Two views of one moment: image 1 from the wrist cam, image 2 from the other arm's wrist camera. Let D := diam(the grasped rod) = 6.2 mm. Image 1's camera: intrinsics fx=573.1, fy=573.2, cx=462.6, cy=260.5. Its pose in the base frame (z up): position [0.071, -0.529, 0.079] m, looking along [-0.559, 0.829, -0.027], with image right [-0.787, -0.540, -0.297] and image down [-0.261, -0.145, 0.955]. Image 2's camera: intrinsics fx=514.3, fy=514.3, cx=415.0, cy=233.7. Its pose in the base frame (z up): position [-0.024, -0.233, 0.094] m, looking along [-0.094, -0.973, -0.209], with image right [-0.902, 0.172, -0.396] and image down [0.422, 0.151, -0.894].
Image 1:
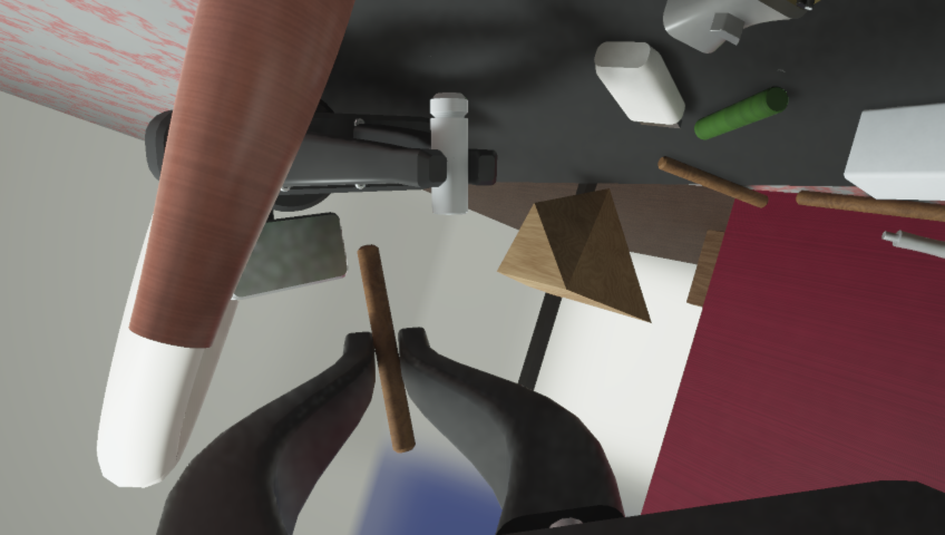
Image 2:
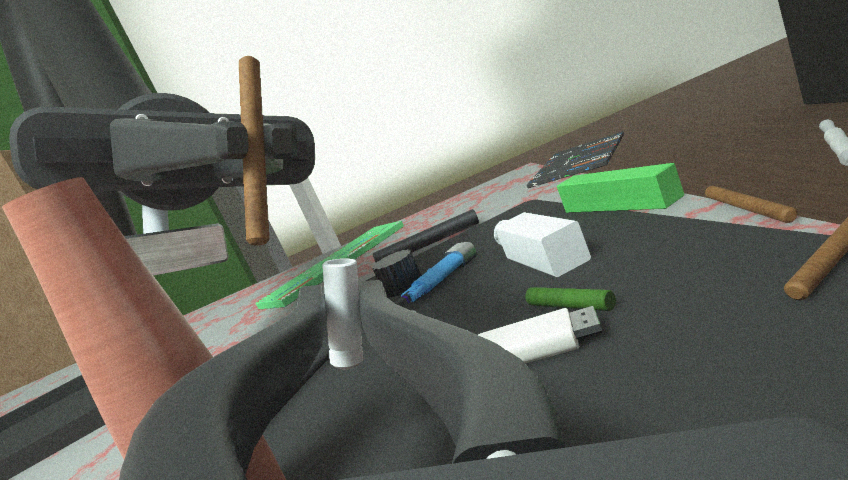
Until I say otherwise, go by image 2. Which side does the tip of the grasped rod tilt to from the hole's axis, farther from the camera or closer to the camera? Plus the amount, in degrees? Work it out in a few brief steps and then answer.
If it were straight, the grasped rod would be seen about 81° from end-on
It's seen about 103° from end-on
Its back end leans 103 - 81 = 22° farther from the camera, so its tip points closer to the camera
Final answer: closer, 22°
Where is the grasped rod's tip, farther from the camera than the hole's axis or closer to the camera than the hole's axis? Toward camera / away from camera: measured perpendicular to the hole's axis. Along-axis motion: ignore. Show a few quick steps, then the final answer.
Image 2: tip at (258, 243), hole at (339, 261)
Image 1: tip at (367, 246), hole at (450, 213)
Let g be the gap along the axis, d the offset away from image 2's camera, and s the offset to the right in image 2
s ≈ -22.5 mm
In image 2 it looks 6.8 mm out along the axis: 0.98 g + 0.2 d + 0.01 s = 6.8
In image 1 it looks -23.7 mm across the axis (right is positive): 0.47 d + 0.88 s = -23.7
Solving: g = 8.9 mm, d = -8.3 mm
Final answer: closer
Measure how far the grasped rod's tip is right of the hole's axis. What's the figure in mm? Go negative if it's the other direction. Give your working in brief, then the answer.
Tip at (258, 243), hole at (339, 261)
Gap along the axis ≈ 9.0 mm
Pushed straight in, it lands at (261, 275)
Its miss has a component of 79.0 px left
Scale that way ≈ 3.51 px/mm
Offset = 79.0 / 3.51 = 22.5 mm
Final answer: -22.5
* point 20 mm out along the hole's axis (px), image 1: (450, 281)
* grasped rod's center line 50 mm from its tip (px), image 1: (400, 424)
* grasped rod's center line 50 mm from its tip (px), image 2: (250, 81)
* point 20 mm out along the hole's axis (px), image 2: (334, 196)
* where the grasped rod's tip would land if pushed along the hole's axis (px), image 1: (366, 214)
